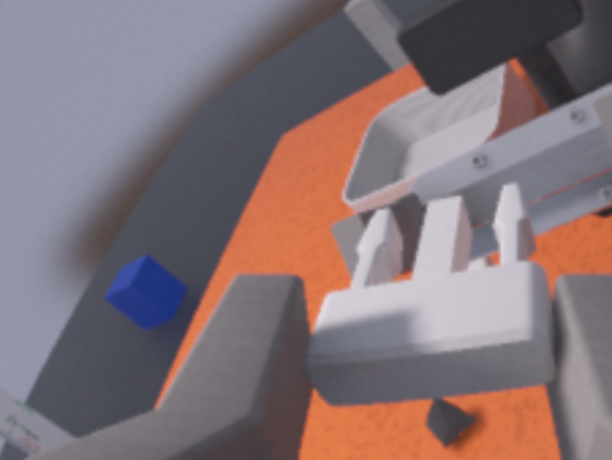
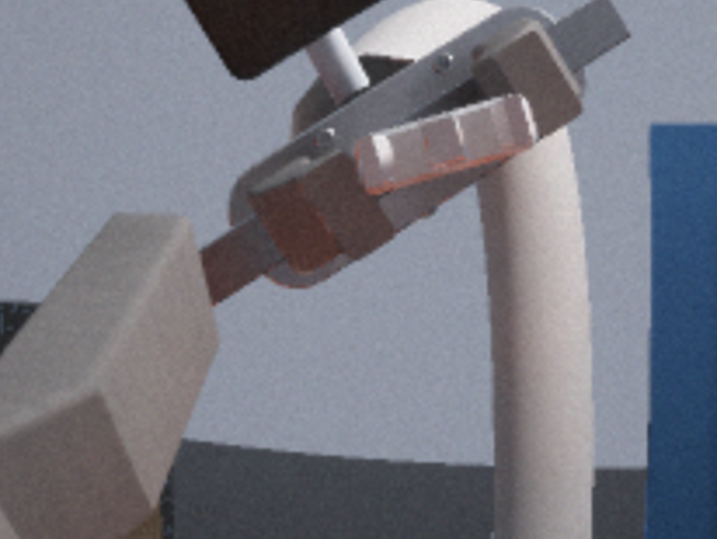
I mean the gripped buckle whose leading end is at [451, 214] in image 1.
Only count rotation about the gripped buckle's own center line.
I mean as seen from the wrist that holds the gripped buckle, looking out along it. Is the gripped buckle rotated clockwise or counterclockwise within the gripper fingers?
Counterclockwise
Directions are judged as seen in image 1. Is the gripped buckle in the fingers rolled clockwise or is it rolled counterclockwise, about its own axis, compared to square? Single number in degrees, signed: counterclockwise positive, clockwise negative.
17
